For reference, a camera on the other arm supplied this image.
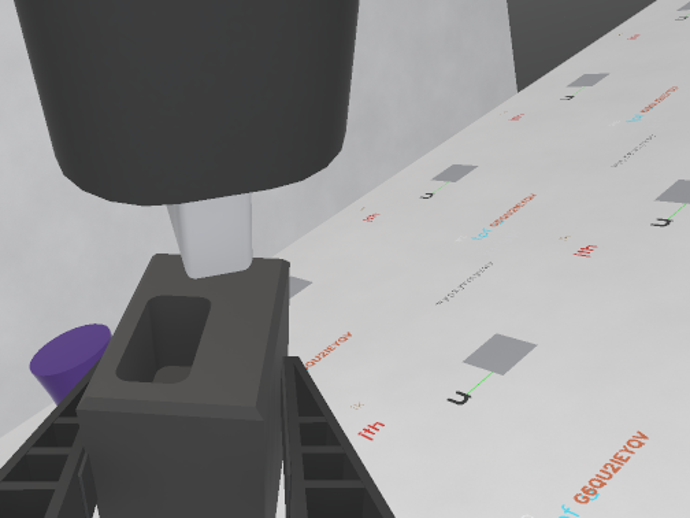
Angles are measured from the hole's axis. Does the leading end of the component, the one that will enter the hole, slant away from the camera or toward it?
away
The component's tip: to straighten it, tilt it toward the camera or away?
Toward, by 15°.
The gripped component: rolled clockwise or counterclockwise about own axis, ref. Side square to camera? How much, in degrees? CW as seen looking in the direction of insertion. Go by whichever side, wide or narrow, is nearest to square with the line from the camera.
counterclockwise, 9 deg
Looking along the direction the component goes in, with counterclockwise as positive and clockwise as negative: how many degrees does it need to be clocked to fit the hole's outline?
-21°
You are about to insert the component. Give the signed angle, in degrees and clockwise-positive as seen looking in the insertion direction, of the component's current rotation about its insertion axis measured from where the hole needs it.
-21°
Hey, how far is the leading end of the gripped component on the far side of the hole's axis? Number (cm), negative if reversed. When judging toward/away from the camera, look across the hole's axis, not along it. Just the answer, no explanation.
-1.20
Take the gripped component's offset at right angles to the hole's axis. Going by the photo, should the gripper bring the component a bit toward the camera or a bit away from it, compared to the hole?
A bit away from the camera, 12.0 mm.
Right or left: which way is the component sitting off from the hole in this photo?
right
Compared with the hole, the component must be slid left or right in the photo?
Left
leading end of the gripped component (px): (201, 218)
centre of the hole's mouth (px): (166, 335)
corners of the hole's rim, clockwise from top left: (150, 294), (214, 297), (186, 384), (111, 380)
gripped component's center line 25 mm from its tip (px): (185, 20)
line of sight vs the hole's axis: 58 deg
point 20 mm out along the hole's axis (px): (154, 220)
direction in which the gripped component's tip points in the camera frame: [-0.01, 0.60, 0.80]
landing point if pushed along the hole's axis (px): (211, 374)
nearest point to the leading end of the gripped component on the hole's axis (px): (150, 187)
